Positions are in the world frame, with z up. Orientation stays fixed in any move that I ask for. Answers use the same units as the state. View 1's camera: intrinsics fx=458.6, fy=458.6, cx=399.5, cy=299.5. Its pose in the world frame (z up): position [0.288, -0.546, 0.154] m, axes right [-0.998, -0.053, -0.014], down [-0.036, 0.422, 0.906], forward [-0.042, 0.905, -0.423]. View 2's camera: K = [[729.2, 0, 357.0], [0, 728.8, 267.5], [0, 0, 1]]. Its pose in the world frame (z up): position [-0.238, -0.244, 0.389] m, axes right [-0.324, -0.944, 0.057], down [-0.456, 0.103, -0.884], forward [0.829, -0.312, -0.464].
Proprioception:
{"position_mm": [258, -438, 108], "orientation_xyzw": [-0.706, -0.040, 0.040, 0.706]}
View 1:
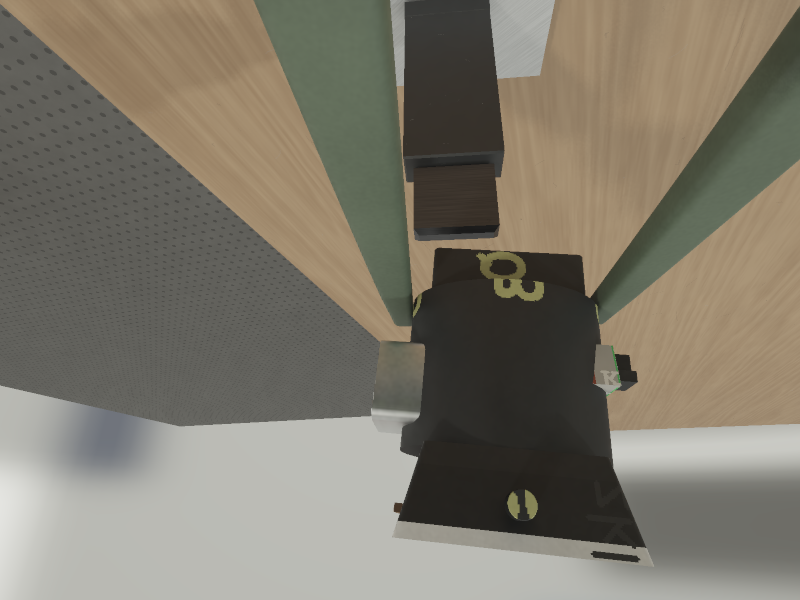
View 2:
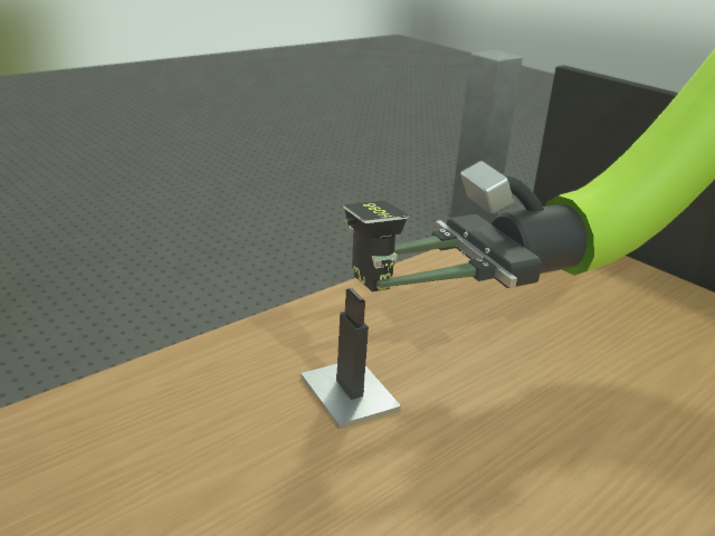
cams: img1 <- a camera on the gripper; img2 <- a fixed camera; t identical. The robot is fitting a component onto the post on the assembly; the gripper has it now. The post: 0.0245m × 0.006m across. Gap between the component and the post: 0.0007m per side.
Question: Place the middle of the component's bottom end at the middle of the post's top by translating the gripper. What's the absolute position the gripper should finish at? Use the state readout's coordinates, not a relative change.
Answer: [268, -428, 93]
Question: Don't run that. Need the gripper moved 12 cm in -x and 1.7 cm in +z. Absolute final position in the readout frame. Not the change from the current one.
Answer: [138, -438, 125]
